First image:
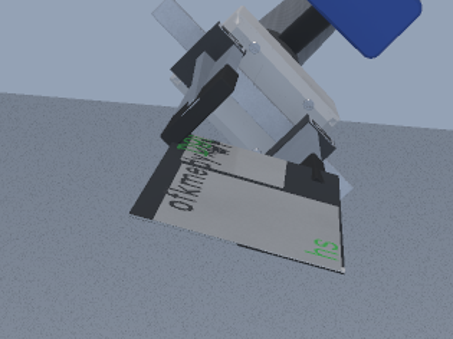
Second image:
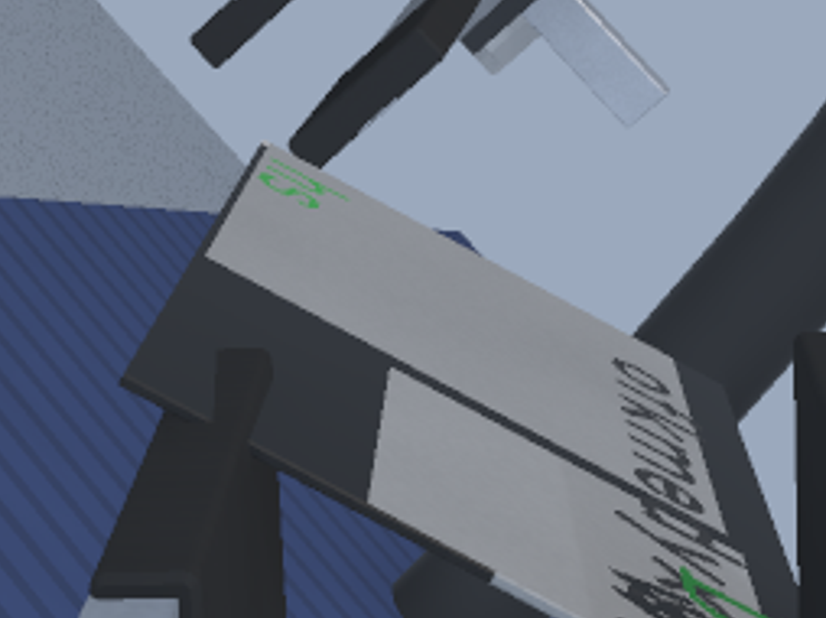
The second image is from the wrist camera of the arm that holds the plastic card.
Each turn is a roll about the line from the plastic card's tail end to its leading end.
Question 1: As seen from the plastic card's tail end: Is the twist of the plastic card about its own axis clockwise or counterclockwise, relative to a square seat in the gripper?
clockwise
